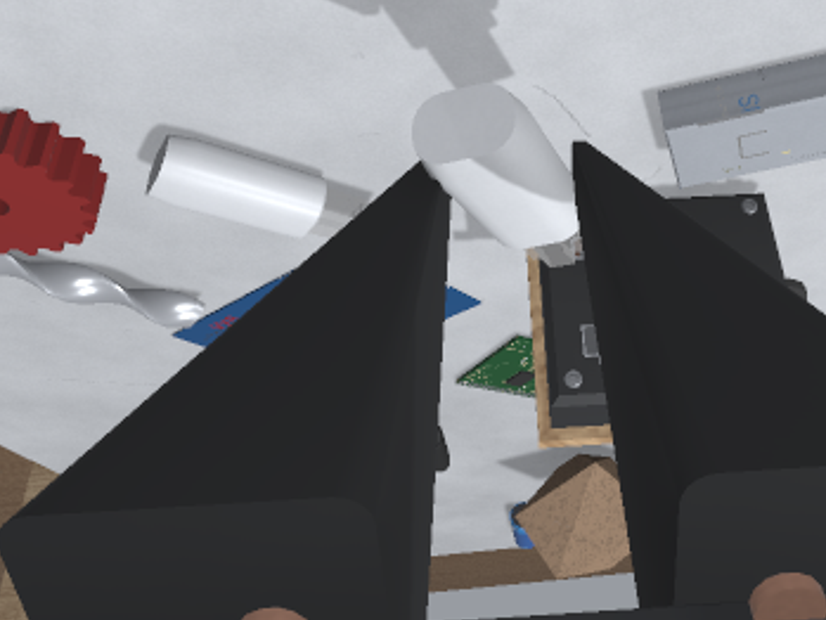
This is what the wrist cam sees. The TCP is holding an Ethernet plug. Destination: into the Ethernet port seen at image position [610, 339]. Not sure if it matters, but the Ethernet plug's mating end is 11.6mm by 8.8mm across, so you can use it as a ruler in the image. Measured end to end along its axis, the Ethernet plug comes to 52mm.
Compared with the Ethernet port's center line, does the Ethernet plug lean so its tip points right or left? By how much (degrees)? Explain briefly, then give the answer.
Tip at [560, 239]
50 mm back along its center line: [468, 129]
If it were straight, that would be at [566, 65]
The difference has a component of 89.0 px left
At about 6.77 px/mm, that's 89.0 / 6.77 = 13.1 mm
Its tail end leans asin(13.1 / 50) = 15° that way, so its tip points right
Answer: right, 15 degrees

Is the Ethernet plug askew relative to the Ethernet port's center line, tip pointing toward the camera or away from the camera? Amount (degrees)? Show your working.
Tip at [560, 239]
50 mm back along its center line: [468, 129]
If it were straight, that would be at [566, 65]
The difference has a component of 59.3 px toward the camera
At about 5.23 px/mm, that's 59.3 / 5.23 = 11.3 mm
Its tail end leans asin(11.3 / 50) = 13° that way, so its tip points away from the camera
Answer: away, 13 degrees

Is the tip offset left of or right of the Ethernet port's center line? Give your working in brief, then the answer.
Tip at [560, 239], Ethernet port at [610, 339]
Gap along the axis ≈ 43.0 mm
Pushed straight in, it lands at [557, 333]
Its miss has a component of 53.4 px left
Scale that way ≈ 4.22 px/mm
Offset = 53.4 / 4.22 = 12.7 mm
Answer: left

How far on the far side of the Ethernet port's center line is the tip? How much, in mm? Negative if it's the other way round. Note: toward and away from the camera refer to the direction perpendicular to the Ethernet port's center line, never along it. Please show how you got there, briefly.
Tip at [560, 239], Ethernet port at [610, 339]
Gap along the axis ≈ 43.0 mm
Pushed straight in, it lands at [557, 333]
Its miss has a component of 0.2 px away from the camera
Scale that way ≈ 3.86 px/mm
Offset = 0.2 / 3.86 = 0.1 mm
Answer: 0.1
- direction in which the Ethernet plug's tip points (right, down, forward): [0.28, 0.36, 0.89]
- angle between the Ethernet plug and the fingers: 52 degrees
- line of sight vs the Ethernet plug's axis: 25 degrees
